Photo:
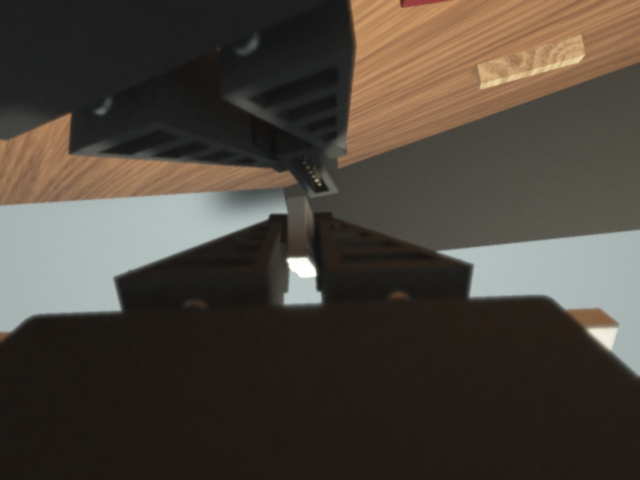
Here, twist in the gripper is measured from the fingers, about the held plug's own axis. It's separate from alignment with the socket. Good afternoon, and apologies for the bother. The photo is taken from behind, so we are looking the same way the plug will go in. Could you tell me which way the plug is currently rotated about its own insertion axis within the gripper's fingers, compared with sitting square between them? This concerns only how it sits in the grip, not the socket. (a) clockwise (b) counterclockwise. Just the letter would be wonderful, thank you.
b

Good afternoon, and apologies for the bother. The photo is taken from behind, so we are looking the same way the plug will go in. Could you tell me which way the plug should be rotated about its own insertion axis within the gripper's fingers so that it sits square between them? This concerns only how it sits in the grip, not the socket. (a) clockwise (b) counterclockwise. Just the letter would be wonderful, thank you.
a

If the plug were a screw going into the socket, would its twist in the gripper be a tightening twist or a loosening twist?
It would be a loosening twist of 8 degrees.

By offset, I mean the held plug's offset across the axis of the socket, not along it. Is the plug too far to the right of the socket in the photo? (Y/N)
N

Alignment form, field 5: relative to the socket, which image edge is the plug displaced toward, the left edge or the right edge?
Left edge

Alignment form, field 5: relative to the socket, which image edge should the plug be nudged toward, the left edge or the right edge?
Right edge

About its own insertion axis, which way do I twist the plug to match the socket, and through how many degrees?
Counterclockwise, through 11 degrees.

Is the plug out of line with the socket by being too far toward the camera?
No

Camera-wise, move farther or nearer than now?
Nearer

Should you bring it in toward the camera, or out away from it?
In toward the camera

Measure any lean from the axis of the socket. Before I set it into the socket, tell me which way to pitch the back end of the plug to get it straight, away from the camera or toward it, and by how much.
Toward the camera by 4°

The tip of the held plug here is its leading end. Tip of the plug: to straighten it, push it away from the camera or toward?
Away
